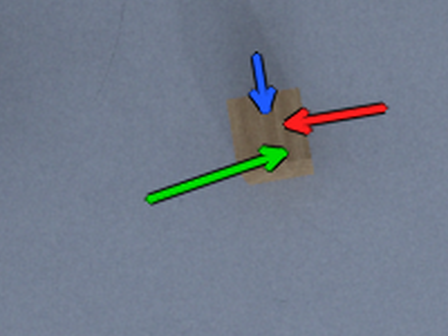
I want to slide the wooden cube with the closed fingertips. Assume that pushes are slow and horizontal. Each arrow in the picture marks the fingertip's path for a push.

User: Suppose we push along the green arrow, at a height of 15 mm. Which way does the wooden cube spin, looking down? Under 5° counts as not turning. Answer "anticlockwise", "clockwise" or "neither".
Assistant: anticlockwise
